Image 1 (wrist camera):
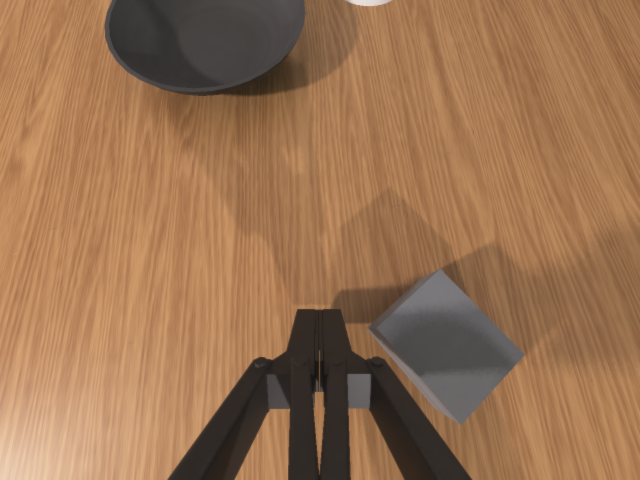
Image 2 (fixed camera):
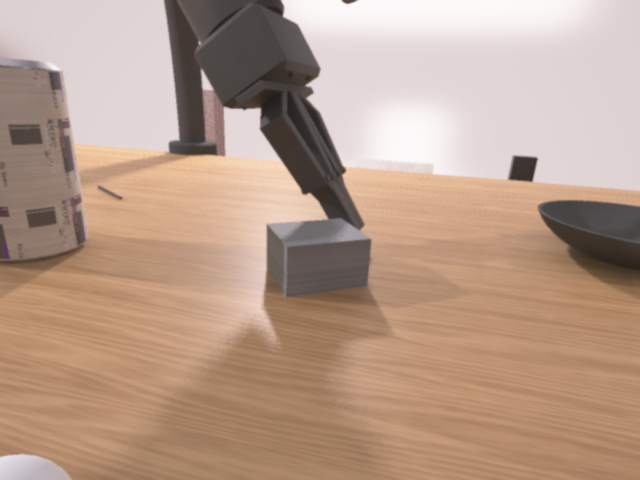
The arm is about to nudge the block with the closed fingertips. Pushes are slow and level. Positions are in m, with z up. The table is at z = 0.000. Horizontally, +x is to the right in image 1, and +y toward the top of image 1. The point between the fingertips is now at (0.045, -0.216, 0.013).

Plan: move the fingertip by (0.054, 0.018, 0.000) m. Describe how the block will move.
It slides, and turns clockwise by about 45° (seen from above).

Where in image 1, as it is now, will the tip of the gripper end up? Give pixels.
(416, 288)

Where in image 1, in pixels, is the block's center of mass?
(436, 340)

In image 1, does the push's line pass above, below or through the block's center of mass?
Above it
